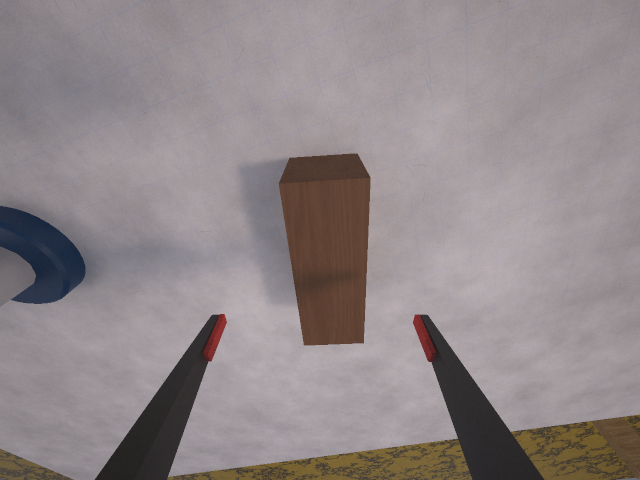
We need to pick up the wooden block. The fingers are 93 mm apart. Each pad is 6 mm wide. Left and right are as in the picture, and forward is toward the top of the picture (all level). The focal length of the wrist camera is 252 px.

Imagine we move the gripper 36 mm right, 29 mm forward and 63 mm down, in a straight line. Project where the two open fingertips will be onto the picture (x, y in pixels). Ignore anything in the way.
(304, 210) and (447, 210)

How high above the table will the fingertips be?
34 mm

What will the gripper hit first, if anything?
The wooden block

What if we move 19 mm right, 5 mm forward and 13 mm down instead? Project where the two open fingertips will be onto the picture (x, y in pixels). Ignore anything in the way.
(268, 292) and (443, 292)

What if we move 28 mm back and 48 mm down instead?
(255, 292) and (384, 292)

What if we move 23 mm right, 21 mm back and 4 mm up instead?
(275, 350) and (451, 351)

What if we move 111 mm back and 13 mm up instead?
(251, 444) and (387, 444)

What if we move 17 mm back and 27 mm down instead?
(245, 301) and (394, 301)

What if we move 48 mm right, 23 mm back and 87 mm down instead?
(321, 254) and (432, 254)

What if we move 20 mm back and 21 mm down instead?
(243, 313) and (396, 313)
